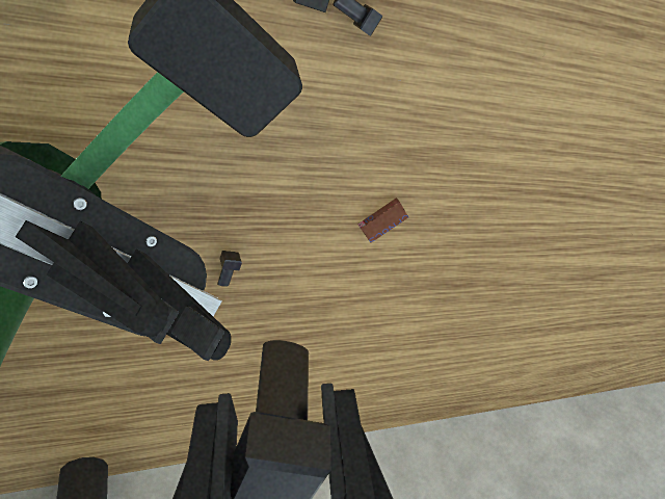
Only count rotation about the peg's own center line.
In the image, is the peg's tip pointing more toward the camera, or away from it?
Away
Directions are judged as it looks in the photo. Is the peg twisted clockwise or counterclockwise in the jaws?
Clockwise
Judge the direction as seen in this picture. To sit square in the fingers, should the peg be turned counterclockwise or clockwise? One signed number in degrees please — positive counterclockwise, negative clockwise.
+20
